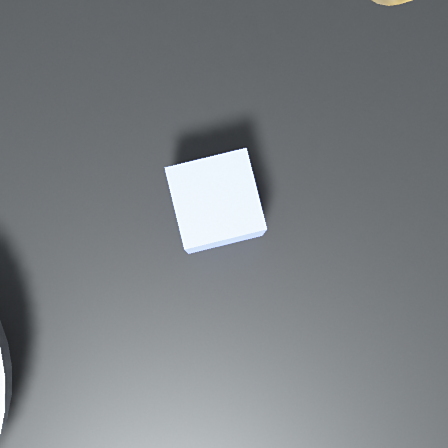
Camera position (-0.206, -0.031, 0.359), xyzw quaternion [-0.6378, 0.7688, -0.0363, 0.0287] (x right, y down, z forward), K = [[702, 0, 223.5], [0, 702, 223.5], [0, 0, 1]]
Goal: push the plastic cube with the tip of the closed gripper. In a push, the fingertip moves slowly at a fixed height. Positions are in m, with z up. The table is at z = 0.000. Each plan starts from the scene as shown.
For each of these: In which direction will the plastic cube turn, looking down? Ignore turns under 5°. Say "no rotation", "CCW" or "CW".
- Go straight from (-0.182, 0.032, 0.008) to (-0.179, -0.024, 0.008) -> CCW
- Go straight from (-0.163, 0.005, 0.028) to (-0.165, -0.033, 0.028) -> no rotation
